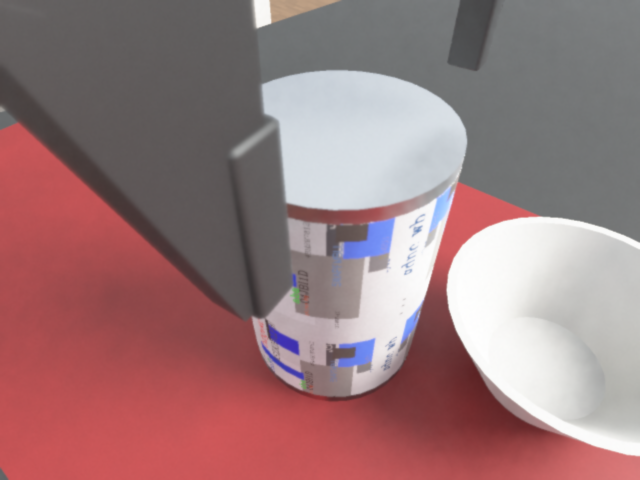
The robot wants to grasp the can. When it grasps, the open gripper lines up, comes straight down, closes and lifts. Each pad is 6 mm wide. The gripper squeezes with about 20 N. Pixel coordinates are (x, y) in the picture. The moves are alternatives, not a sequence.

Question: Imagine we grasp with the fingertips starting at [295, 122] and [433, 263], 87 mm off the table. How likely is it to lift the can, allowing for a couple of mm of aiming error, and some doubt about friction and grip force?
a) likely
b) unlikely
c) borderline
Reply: a

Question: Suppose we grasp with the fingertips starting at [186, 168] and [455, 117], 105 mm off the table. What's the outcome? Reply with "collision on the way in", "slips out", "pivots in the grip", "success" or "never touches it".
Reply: success

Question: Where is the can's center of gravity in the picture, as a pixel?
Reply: [335, 250]

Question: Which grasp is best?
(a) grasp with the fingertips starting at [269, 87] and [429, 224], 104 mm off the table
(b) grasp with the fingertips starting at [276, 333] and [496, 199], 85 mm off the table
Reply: (a)

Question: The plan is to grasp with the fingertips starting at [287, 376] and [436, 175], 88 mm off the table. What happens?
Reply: A finger hits the can on the way in.

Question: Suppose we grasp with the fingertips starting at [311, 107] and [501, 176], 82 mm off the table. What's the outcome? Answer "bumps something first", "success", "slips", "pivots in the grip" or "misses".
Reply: misses

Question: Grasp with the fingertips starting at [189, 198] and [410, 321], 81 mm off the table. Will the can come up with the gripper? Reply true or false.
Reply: false

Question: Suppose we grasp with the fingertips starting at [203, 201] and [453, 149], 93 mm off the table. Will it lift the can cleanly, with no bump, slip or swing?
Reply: Yes

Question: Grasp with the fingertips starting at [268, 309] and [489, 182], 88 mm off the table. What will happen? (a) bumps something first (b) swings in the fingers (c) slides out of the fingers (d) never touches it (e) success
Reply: c

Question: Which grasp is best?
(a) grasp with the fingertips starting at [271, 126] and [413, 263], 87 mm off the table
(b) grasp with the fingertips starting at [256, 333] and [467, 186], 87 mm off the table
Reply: (a)
